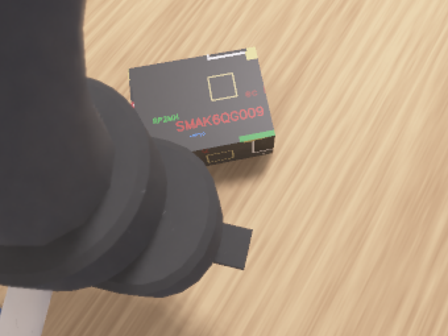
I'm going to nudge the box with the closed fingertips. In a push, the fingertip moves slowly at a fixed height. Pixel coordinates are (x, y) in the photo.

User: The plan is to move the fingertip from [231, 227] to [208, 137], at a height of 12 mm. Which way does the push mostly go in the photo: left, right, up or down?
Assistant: up

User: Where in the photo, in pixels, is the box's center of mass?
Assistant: [202, 111]

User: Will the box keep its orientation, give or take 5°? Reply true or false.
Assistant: true
